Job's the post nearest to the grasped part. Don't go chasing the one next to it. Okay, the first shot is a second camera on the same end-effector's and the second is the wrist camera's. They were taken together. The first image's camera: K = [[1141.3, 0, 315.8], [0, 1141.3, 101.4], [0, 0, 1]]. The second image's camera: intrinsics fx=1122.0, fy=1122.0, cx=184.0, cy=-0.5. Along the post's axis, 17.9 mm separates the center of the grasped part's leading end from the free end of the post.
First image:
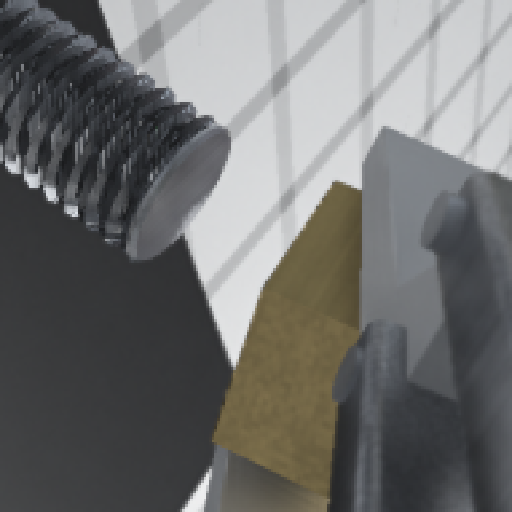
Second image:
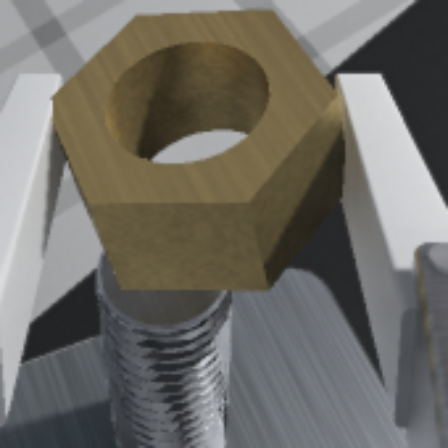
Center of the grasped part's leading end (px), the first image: [285, 320]
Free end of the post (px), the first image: [184, 196]
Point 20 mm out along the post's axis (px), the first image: [320, 290]
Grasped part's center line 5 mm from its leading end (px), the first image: [323, 338]
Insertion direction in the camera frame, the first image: [-0.82, -0.53, 0.24]
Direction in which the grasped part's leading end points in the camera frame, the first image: [-0.90, -0.36, 0.25]
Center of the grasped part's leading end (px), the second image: [210, 188]
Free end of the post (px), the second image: [163, 268]
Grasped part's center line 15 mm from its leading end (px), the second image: [189, 110]
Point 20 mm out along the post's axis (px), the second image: [160, 183]
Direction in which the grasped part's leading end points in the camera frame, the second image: [0.19, 0.75, 0.64]
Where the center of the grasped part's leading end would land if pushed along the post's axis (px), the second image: [209, 263]
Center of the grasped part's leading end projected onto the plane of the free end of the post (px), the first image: [167, 237]
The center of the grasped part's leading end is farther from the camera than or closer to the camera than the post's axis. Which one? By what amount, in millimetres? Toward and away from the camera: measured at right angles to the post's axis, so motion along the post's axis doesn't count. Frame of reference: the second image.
Farther, 0.6 mm
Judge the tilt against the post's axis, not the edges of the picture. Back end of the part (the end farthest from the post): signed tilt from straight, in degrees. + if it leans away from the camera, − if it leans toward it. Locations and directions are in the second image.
3.6°
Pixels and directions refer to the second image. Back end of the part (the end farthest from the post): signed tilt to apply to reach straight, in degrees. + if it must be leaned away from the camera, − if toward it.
-3.6°
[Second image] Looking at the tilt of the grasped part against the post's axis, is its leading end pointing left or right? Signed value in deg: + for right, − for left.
10.1
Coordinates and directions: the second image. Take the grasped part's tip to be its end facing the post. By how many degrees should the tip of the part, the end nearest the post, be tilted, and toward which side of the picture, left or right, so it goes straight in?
10.1° to the left
